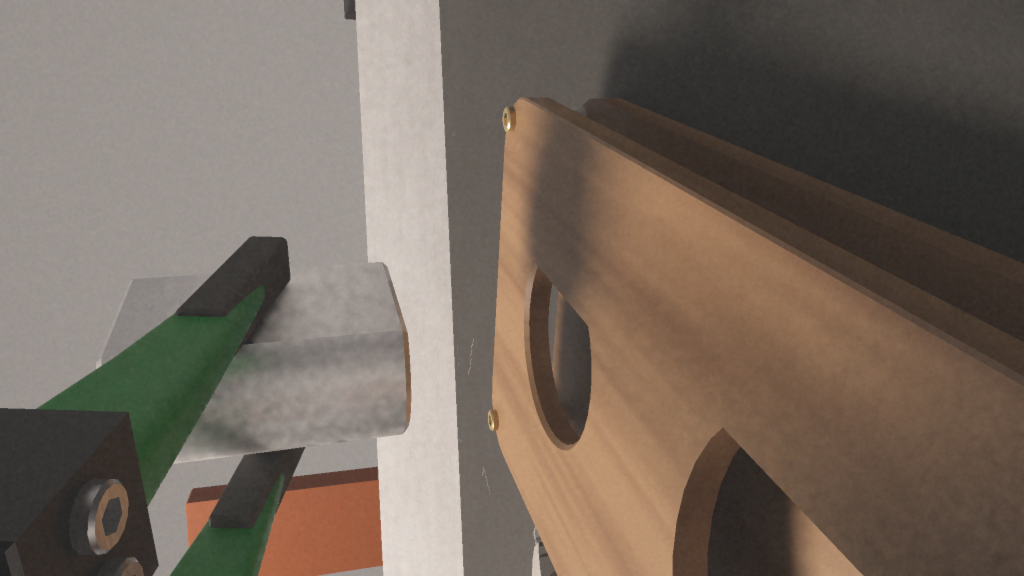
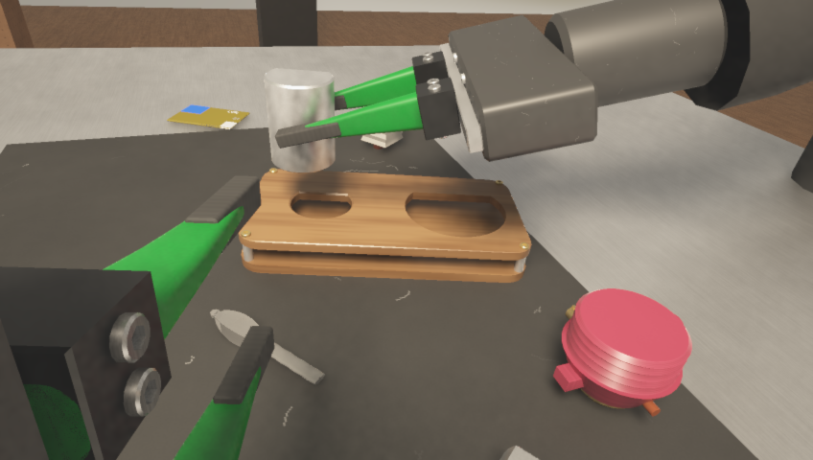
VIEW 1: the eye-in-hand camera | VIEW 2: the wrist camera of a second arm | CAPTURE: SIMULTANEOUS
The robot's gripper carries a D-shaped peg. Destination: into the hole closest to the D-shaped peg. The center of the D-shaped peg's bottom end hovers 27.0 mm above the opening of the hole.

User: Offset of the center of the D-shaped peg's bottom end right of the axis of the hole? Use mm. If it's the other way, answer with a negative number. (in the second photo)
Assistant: -9.0
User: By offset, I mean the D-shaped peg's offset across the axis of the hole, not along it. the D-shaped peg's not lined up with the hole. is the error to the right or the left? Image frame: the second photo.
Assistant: to the left
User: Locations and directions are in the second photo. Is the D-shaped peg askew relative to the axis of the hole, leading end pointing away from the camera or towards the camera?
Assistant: away
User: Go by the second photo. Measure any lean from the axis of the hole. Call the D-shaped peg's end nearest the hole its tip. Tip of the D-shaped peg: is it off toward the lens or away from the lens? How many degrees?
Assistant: Away from the lens, 2°
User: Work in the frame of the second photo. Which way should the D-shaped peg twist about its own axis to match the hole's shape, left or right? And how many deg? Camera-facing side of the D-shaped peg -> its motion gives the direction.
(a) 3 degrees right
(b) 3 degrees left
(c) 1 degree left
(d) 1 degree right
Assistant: a
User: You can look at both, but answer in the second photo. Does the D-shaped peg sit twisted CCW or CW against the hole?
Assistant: It sits twisted 3° CW.
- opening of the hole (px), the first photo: (553, 347)
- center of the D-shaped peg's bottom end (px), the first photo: (398, 340)
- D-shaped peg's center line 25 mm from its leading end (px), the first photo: (255, 353)
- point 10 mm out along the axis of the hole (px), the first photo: (500, 351)
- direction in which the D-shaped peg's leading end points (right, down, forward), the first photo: [0.96, -0.08, 0.26]
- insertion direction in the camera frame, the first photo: [0.96, -0.06, 0.27]
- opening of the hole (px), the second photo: (321, 202)
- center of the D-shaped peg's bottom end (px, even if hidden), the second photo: (303, 159)
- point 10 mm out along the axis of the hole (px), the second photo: (321, 186)
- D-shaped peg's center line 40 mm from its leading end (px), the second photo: (300, 87)
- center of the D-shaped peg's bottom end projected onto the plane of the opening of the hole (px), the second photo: (305, 201)
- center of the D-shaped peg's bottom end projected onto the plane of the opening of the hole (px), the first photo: (538, 329)
